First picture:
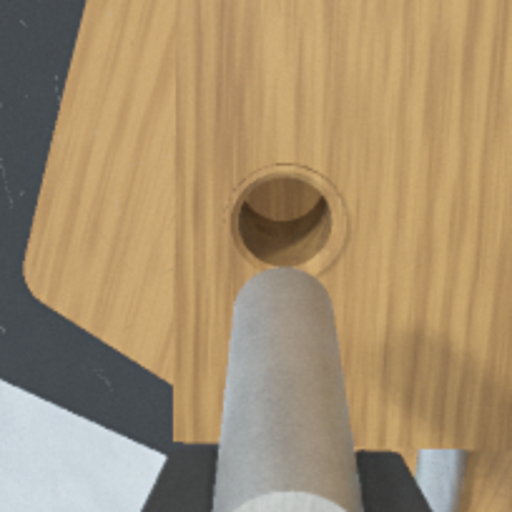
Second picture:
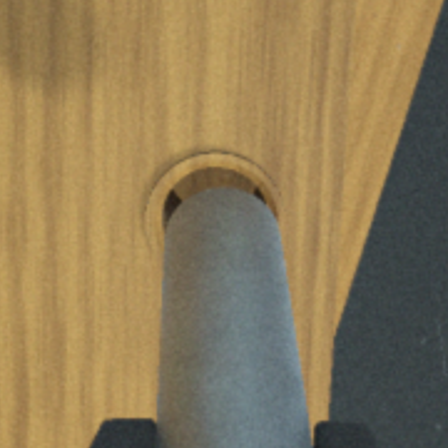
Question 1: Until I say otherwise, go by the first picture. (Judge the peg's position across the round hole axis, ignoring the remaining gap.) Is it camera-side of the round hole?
No.

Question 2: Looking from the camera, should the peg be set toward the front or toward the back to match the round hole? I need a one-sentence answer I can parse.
It should be set toward the front.

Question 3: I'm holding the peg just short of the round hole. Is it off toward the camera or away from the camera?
It's off away from the camera.

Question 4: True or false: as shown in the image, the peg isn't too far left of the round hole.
False

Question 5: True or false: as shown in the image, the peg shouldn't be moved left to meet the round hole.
True

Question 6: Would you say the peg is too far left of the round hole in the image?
Yes

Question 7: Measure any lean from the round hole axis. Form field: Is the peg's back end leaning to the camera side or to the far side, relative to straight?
The back end leans 3° to the camera side.

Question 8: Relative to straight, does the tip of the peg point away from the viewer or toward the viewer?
away

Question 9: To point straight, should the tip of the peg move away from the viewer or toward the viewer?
toward
